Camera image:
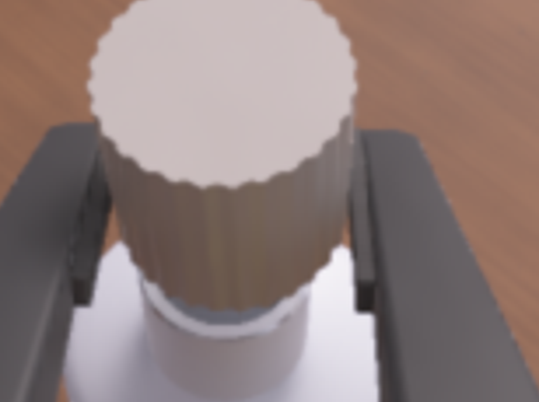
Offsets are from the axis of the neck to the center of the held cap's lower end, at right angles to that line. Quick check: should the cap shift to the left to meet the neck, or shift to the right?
It should shift to the left.

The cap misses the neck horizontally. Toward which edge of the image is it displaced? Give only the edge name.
right

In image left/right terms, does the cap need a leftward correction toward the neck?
Yes

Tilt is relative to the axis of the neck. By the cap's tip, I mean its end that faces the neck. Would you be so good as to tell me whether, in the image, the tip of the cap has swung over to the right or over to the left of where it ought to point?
It has swung 2° over to the right.
